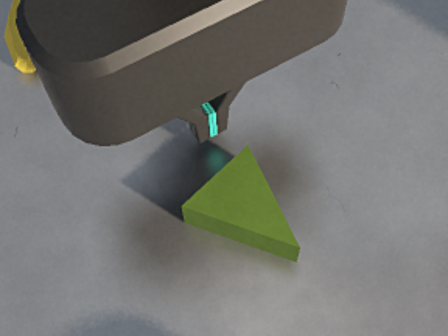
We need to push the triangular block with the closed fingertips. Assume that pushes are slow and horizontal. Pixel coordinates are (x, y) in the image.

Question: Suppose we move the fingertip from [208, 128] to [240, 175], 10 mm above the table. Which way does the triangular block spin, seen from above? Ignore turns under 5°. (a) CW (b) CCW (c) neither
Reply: a
